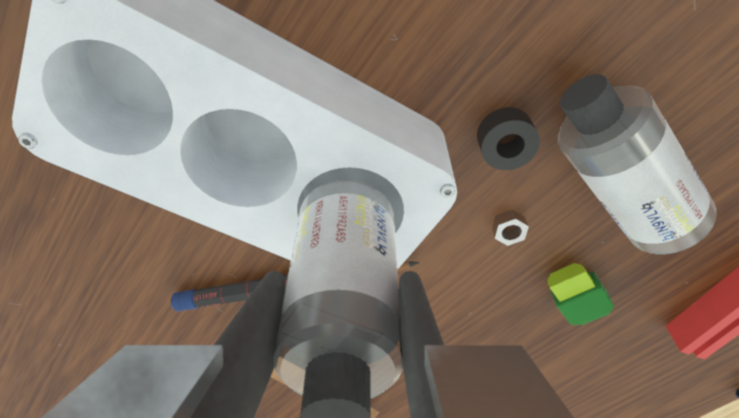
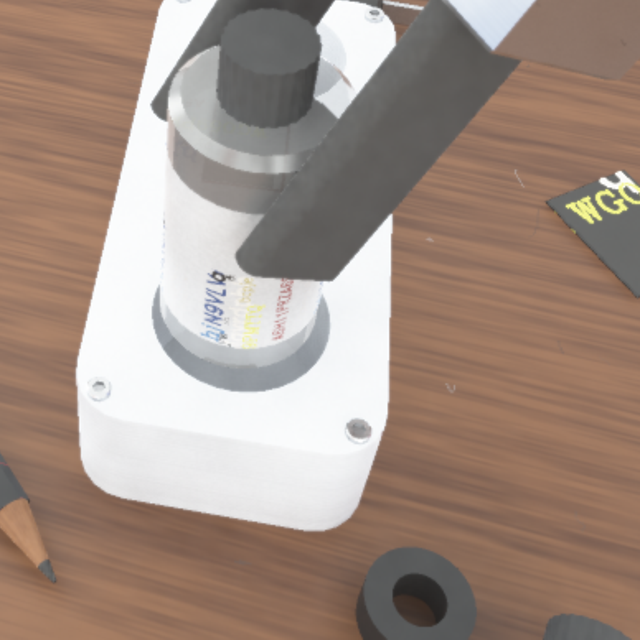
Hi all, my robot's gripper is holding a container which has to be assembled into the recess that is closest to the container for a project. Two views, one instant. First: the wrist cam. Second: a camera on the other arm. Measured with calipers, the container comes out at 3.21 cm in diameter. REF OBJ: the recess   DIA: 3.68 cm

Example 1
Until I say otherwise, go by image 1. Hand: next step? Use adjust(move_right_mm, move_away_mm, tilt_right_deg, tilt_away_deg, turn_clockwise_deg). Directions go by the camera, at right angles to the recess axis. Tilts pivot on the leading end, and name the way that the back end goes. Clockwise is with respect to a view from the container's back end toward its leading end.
adjust(1.2, -0.4, 0, 0, 0)
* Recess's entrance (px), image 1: (350, 212)
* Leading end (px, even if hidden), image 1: (347, 215)
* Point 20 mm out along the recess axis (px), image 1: (348, 251)
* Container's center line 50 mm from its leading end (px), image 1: (340, 332)
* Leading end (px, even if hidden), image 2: (236, 307)
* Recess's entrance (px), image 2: (240, 314)
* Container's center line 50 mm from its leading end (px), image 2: (258, 143)
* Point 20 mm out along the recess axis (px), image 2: (248, 256)
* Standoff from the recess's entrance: 1 mm
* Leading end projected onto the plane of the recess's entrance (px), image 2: (236, 310)
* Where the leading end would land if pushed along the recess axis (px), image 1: (347, 213)
